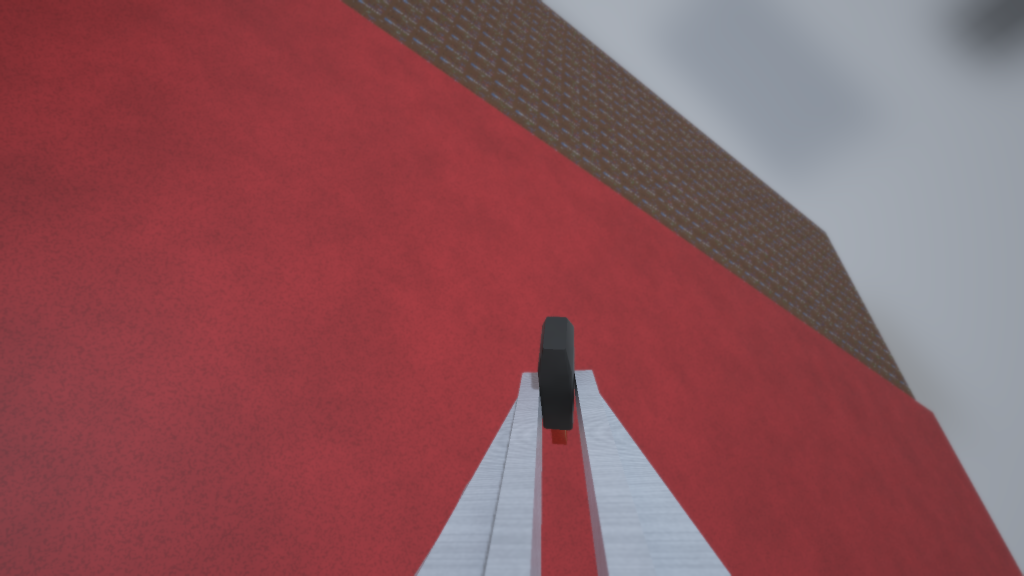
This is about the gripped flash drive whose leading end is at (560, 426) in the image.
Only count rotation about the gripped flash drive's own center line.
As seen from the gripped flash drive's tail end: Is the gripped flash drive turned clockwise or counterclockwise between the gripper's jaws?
Clockwise
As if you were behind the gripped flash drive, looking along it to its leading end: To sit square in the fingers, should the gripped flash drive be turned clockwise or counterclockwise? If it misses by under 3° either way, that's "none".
Counterclockwise
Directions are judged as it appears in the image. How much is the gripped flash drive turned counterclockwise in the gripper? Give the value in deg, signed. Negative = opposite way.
-6
